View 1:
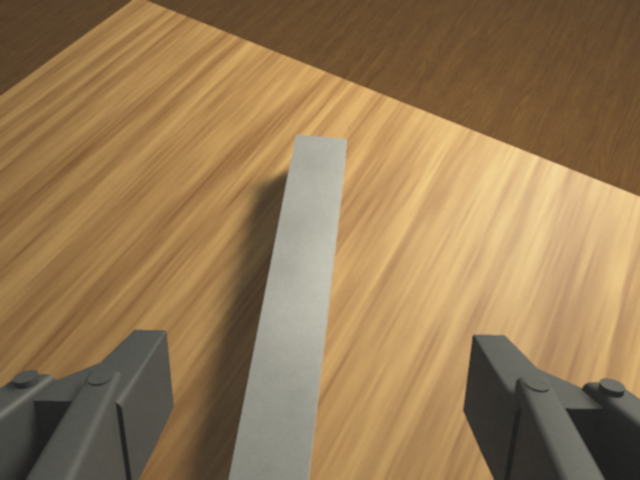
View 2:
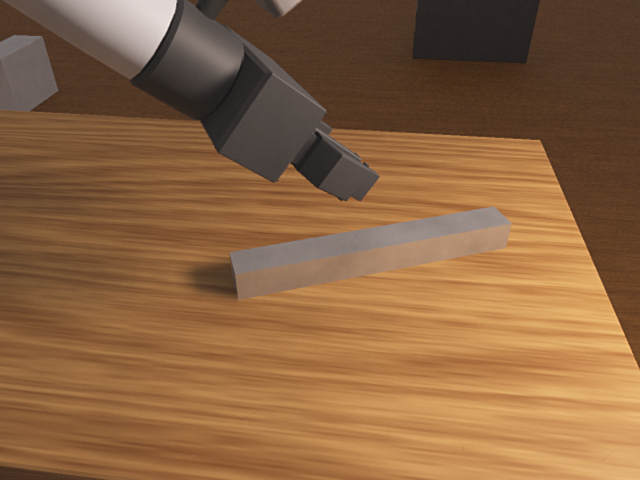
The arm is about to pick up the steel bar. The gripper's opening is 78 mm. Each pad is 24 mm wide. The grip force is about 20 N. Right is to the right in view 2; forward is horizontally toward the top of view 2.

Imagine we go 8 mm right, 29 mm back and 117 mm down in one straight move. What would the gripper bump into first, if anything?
The steel bar
